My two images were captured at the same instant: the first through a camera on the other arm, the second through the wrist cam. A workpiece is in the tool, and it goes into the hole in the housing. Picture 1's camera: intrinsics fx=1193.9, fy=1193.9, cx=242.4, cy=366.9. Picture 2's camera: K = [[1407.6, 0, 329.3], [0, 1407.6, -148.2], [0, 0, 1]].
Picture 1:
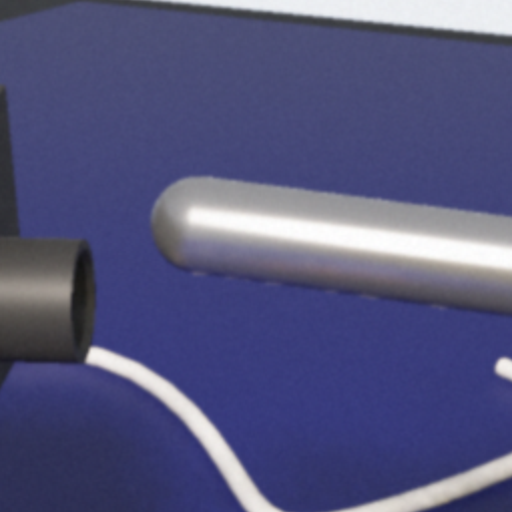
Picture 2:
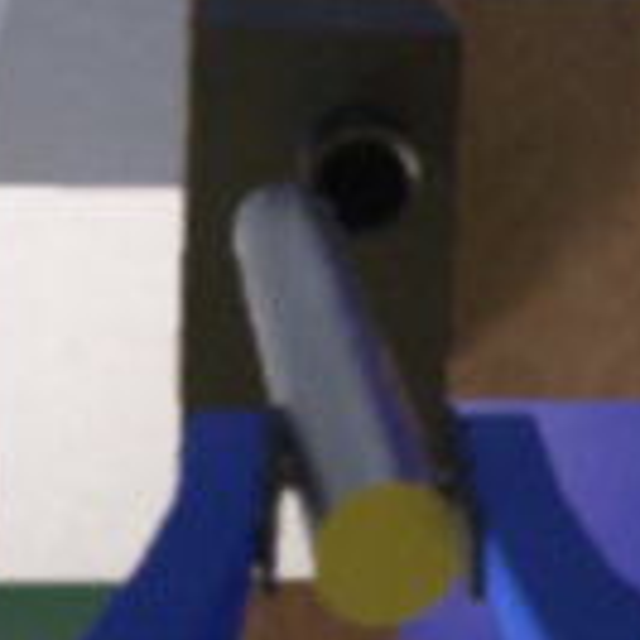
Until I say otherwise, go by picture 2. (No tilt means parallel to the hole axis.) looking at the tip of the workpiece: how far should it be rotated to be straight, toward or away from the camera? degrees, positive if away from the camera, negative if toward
+6°

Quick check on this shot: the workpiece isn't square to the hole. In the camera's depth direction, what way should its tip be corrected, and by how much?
Away from the camera, 6°
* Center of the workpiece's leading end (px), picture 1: (152, 219)

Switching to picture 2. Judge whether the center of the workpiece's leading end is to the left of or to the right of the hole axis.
Left

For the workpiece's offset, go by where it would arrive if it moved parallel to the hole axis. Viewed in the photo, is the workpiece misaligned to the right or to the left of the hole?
Left
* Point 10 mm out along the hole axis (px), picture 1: (154, 303)
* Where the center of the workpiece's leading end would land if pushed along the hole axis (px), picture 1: (77, 217)
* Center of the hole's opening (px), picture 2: (366, 187)
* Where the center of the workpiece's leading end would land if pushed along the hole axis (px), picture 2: (276, 189)
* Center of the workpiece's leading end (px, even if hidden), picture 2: (279, 212)
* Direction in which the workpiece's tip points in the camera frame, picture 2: [-0.16, -0.14, 0.98]

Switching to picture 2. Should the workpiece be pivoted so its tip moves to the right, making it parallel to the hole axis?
Yes

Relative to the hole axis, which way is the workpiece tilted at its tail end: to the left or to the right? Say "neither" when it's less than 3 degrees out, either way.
Right
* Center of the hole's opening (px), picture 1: (83, 301)
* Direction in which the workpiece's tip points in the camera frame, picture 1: [-0.98, -0.14, 0.10]
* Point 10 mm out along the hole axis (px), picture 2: (373, 209)
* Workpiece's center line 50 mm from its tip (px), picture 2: (342, 410)
